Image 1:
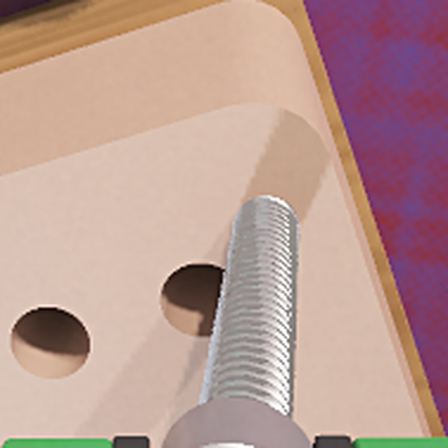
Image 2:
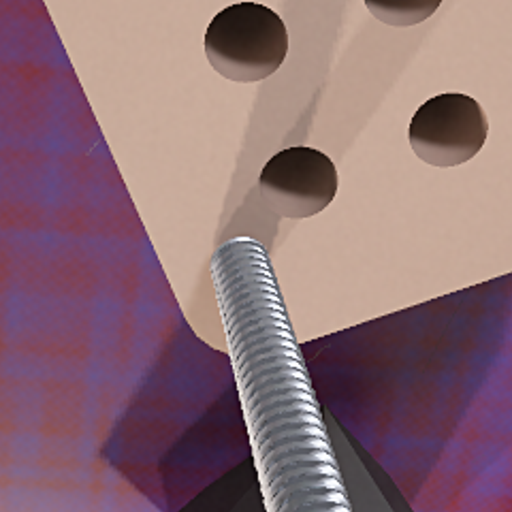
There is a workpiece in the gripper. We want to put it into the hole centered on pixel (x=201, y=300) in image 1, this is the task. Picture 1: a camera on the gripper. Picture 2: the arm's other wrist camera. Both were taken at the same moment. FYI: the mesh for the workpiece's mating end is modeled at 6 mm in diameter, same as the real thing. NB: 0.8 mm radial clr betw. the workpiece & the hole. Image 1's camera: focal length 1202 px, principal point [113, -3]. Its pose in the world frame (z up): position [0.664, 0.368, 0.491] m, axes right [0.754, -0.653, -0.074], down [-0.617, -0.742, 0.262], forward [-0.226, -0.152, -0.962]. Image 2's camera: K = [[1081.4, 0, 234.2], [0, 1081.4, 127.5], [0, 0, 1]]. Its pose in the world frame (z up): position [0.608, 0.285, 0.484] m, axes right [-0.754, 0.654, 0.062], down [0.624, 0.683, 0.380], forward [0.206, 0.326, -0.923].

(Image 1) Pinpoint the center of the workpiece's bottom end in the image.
[266, 225]

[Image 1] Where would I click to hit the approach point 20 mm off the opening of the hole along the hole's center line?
[200, 434]

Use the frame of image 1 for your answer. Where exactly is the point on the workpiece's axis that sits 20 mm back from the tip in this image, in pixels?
[255, 325]

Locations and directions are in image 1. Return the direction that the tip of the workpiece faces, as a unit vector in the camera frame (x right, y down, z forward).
[0.16, -0.18, 0.97]

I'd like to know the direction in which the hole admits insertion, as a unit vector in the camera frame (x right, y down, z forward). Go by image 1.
[0.07, -0.26, 0.96]

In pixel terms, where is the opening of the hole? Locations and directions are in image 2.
[298, 183]

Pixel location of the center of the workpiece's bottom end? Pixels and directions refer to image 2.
[239, 260]

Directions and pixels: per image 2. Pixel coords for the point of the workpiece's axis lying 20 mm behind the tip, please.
[278, 399]

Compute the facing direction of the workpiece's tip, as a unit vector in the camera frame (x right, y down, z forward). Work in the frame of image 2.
[-0.15, -0.45, 0.88]

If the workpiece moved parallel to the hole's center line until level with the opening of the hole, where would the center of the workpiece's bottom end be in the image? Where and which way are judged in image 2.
[238, 257]

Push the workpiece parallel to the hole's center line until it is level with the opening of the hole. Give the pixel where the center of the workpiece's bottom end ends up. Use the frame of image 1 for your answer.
[266, 223]

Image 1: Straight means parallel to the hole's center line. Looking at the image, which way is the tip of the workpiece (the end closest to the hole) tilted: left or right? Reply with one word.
right

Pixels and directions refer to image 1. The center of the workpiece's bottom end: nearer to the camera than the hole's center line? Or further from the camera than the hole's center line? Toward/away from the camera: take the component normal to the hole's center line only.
Nearer

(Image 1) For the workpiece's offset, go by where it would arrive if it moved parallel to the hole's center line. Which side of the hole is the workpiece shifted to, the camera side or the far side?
The camera side, 7.5 mm.
